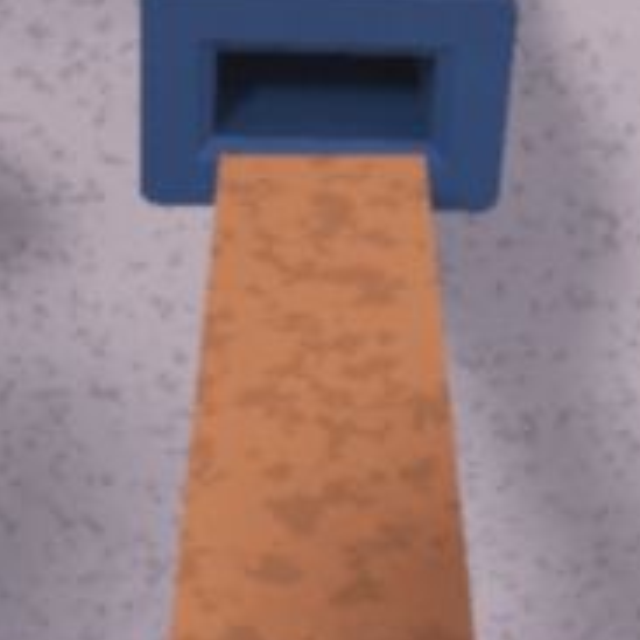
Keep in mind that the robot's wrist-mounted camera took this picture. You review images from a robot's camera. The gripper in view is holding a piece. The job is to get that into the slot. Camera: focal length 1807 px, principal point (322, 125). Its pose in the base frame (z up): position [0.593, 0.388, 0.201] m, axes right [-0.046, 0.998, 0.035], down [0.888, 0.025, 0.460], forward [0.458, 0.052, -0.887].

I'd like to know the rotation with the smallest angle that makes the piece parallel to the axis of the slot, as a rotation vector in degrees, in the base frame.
[-2, 0, 0]
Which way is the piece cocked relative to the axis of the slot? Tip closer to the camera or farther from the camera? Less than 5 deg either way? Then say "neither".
neither
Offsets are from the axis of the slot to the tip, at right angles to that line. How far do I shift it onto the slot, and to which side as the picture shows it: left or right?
0.8 mm to the right
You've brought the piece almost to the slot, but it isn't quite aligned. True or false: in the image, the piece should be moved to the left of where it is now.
False
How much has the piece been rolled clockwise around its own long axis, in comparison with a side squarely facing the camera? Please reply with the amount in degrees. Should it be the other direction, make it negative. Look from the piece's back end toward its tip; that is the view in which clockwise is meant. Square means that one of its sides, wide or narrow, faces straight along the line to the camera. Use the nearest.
0
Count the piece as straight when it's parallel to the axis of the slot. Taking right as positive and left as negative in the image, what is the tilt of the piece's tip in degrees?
2°
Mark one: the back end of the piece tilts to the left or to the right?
left
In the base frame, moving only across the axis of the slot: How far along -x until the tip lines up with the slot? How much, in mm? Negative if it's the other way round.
2.5
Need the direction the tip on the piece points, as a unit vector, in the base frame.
[0.00, 0.03, -1.00]
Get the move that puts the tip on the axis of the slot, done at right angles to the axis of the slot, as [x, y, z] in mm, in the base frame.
[-2.5, 0.5, 0.0]
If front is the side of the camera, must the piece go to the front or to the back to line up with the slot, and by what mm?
To the front, 2.5 mm.
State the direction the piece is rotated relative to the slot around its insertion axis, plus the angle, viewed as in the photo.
counterclockwise, 3°
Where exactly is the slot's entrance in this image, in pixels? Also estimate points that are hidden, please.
(325, 104)
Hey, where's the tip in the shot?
(322, 187)
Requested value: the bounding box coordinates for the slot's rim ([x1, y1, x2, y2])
[212, 57, 439, 150]
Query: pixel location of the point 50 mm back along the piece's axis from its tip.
(322, 571)
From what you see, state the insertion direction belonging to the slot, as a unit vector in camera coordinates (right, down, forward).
[-0.04, -0.46, 0.89]
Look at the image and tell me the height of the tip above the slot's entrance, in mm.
11.3 mm
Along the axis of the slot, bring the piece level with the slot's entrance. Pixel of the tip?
(318, 128)
